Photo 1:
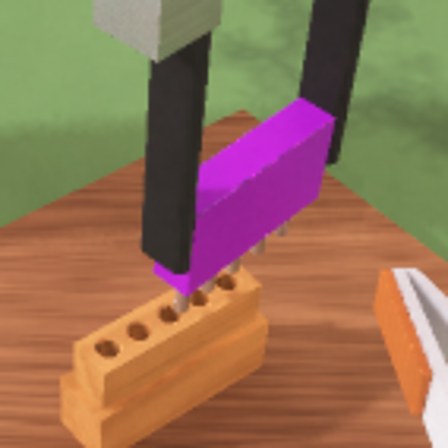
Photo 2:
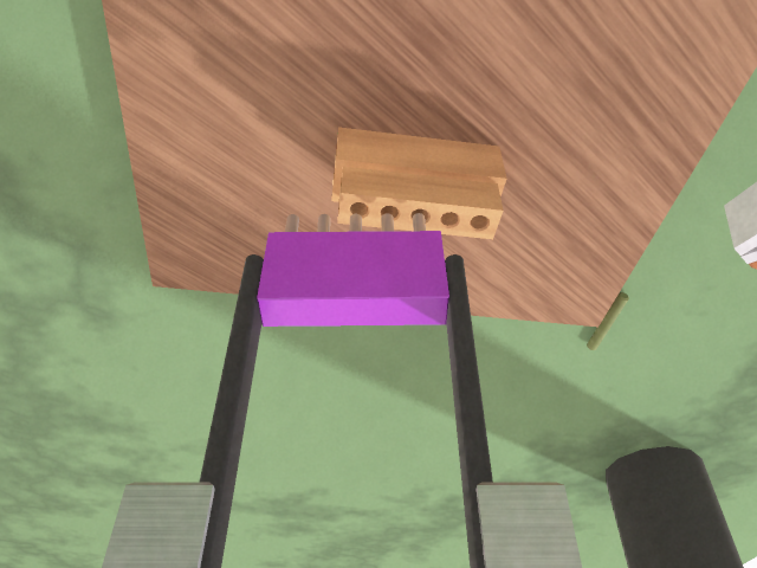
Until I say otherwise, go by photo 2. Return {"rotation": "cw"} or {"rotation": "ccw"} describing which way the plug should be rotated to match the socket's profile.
{"rotation": "cw"}
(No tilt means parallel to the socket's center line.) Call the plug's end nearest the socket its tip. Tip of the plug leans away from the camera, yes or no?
Yes
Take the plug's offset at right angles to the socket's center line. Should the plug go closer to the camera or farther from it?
Farther
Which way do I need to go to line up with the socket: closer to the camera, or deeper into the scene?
Deeper into the scene.
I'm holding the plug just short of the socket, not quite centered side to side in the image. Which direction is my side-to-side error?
Leftward.
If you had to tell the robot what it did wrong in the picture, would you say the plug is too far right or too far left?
I'd say it's too far left.
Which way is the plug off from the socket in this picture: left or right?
left
